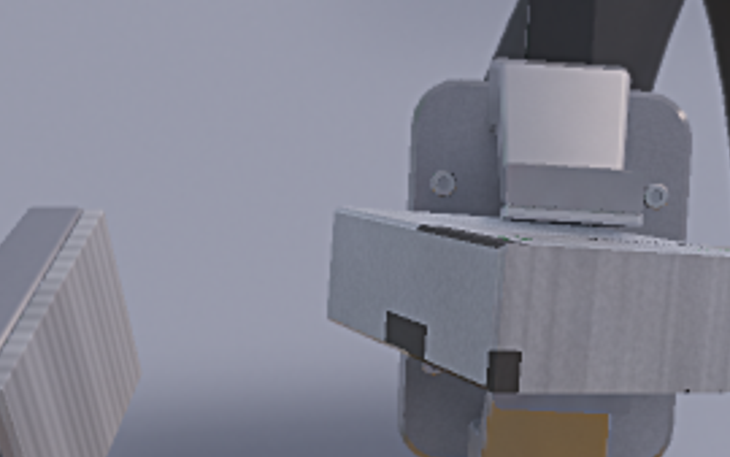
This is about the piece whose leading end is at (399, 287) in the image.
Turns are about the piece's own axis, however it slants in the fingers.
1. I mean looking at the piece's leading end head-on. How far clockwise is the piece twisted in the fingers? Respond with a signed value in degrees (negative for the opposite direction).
4

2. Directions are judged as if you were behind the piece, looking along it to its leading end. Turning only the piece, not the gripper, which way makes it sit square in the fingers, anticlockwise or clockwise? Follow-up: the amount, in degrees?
4 degrees clockwise

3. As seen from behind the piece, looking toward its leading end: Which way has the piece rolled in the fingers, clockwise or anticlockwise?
Anticlockwise
